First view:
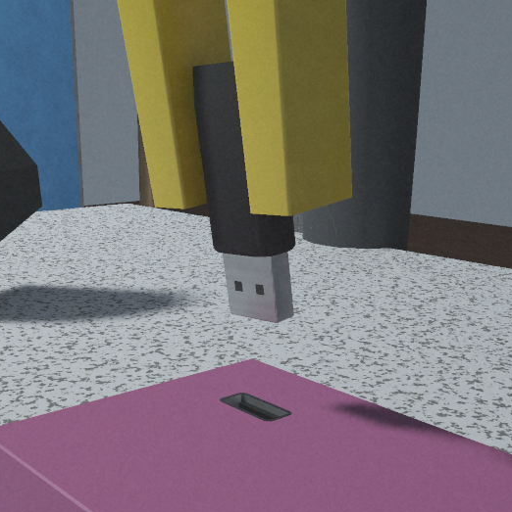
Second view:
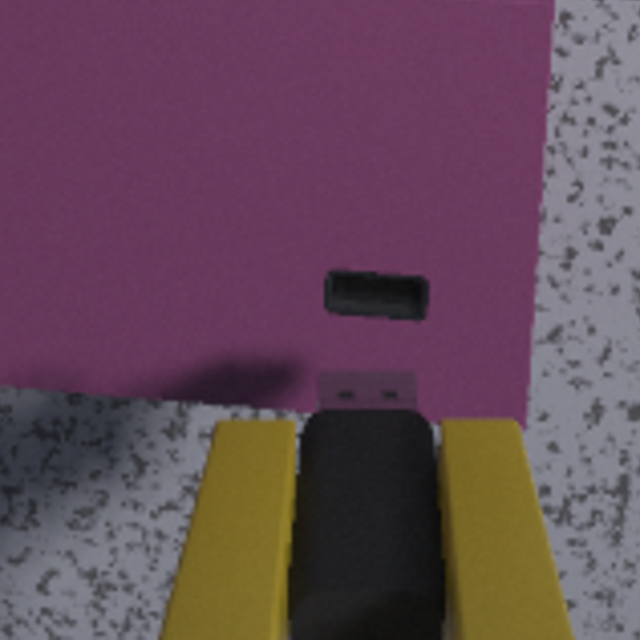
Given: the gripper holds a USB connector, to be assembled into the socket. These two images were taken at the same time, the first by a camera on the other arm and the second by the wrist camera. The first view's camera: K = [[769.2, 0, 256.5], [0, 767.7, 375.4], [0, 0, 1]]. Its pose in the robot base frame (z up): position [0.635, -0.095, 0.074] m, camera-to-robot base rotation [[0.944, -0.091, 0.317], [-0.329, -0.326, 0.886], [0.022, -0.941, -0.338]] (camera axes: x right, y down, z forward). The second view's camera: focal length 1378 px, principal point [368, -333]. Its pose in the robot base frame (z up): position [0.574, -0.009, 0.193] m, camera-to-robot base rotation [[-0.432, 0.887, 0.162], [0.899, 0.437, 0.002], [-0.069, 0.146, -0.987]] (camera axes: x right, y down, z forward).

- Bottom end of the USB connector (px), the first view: [261, 315]
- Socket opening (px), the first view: [255, 406]
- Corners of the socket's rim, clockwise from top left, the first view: [221, 400], [242, 393], [289, 413], [268, 420]
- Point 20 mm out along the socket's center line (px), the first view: [257, 301]
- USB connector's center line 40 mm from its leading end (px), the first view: [234, 75]
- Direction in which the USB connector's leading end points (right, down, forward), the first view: [0.11, 0.92, 0.37]
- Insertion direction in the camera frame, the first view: [-0.02, 0.94, 0.34]
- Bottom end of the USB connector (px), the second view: [367, 386]
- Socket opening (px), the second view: [376, 295]
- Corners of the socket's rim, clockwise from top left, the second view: [330, 273], [424, 281], [422, 316], [328, 309]
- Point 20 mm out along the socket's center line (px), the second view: [366, 393]
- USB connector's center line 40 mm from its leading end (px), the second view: [366, 618]
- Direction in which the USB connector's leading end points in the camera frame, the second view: [0.00, -0.03, 1.00]
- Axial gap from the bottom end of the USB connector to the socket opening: 17 mm
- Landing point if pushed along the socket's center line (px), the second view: [376, 303]
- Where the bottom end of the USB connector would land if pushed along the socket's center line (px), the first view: [259, 404]
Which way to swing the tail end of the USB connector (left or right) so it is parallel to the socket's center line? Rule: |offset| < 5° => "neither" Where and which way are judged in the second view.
neither
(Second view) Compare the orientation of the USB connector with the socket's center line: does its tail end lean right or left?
Right
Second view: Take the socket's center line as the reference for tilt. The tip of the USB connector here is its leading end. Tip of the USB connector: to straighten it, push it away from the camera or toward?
Toward
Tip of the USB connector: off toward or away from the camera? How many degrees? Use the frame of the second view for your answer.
Away, 7°
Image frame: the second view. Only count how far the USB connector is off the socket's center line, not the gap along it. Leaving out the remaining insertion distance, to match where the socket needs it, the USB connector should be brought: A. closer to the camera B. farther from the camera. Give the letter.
A
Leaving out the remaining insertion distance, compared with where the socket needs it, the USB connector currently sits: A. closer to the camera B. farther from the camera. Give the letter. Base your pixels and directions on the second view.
B
